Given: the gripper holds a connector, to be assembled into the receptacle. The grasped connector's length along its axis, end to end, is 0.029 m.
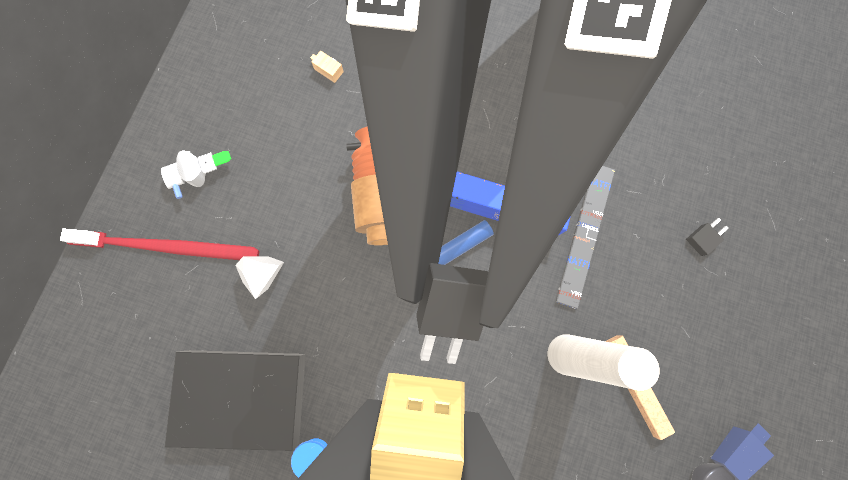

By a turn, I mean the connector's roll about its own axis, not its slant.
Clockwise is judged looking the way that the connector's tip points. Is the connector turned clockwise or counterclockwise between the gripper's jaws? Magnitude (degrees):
30° counterclockwise
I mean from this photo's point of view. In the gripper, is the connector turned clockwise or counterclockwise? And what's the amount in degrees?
30° counterclockwise
